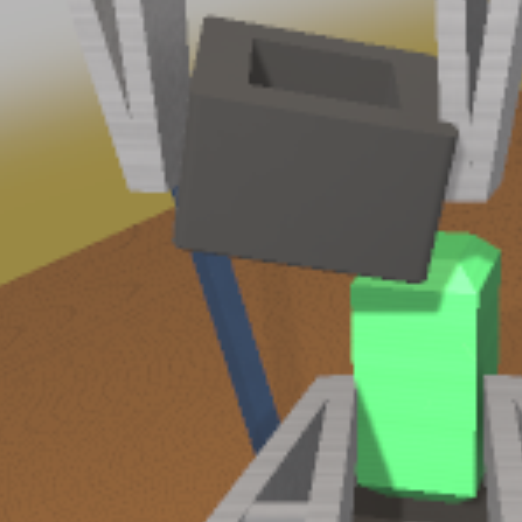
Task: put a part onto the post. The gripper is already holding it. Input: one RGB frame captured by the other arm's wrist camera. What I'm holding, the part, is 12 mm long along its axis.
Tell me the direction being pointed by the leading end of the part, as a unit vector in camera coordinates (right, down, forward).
[-0.20, 0.83, 0.52]
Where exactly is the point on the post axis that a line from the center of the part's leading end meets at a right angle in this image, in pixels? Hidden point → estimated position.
(427, 208)
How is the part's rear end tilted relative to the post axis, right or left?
right
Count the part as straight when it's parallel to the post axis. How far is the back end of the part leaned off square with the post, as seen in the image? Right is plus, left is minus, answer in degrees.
11°
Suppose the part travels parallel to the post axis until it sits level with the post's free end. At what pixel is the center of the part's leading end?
(302, 252)
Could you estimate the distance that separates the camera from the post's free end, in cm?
11.3 cm
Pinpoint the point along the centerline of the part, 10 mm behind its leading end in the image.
(320, 95)
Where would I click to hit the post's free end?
(427, 244)
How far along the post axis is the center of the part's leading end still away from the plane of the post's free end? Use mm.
3 mm
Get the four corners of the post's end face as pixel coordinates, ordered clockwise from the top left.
(399, 228), (473, 234), (457, 260), (380, 254)
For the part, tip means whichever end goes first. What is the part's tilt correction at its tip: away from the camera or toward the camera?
The tip needs 5° toward the camera.
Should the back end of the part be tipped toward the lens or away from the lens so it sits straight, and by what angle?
Away from the lens, 5°
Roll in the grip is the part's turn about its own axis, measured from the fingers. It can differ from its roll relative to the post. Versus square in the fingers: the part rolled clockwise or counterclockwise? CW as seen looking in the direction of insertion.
counterclockwise
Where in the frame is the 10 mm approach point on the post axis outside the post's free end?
(427, 122)
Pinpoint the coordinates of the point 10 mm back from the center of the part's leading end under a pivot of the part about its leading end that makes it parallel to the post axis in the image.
(294, 90)
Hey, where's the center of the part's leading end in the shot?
(300, 216)
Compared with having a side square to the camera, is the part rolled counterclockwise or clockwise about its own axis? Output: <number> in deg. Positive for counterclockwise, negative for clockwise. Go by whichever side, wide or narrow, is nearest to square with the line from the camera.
4
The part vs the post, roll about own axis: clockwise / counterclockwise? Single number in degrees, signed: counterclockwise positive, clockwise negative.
18
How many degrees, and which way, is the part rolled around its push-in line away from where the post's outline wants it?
18° counterclockwise.
